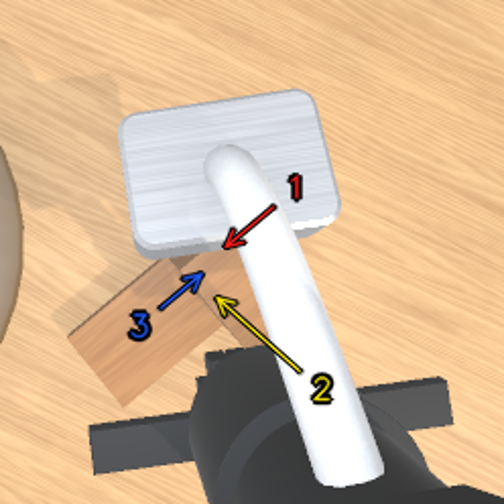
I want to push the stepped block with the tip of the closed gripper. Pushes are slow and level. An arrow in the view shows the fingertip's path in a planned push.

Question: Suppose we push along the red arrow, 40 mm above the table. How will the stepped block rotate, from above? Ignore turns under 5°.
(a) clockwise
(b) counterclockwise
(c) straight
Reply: b
